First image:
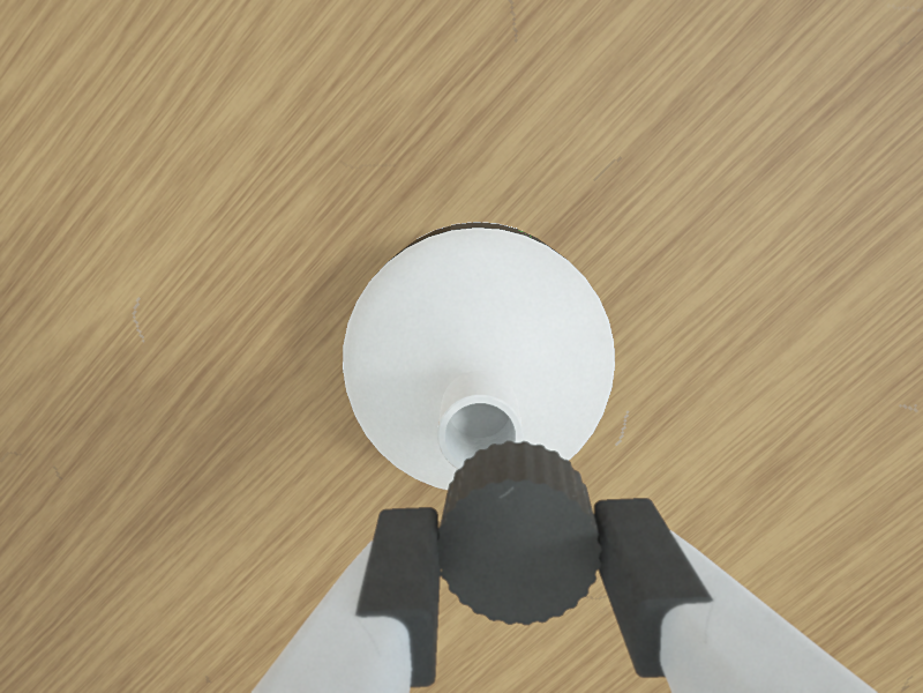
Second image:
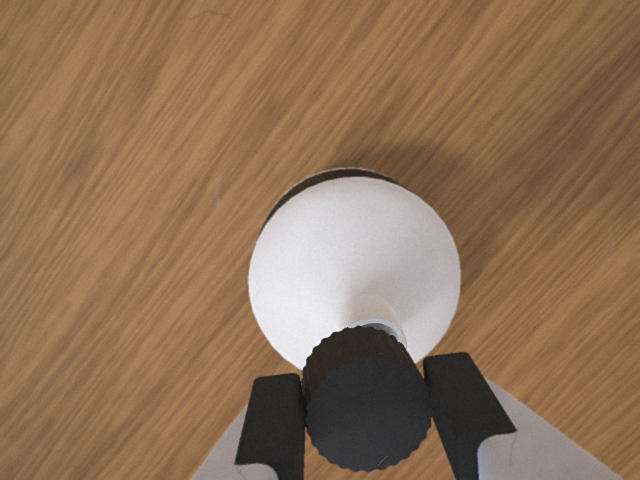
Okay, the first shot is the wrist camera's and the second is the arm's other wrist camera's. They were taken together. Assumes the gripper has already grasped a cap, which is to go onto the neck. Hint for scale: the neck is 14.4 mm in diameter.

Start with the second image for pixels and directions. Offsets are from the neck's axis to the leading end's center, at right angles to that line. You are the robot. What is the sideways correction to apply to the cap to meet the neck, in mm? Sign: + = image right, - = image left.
+4.4 mm
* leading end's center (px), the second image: [357, 378]
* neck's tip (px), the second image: [373, 348]
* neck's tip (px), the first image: [480, 436]
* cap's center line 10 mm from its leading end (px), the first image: [517, 547]
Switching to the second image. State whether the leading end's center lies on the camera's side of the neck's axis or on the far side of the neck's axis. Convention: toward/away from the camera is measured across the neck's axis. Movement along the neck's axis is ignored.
camera's side
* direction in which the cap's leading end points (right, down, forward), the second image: [-0.09, -0.24, 0.97]
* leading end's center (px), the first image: [517, 507]
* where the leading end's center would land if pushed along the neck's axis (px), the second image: [349, 336]
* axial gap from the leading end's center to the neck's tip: 17.1 mm
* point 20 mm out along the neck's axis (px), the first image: [482, 495]
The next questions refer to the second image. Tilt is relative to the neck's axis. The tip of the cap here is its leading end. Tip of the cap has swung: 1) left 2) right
1
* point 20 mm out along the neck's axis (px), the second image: [389, 401]
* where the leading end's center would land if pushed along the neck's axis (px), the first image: [509, 455]
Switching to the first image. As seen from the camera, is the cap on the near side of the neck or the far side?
far
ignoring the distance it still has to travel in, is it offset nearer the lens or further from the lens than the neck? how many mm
further from the lens, 3.9 mm
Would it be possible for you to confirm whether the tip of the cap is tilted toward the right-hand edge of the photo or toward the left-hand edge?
It is tilted toward the right-hand edge.
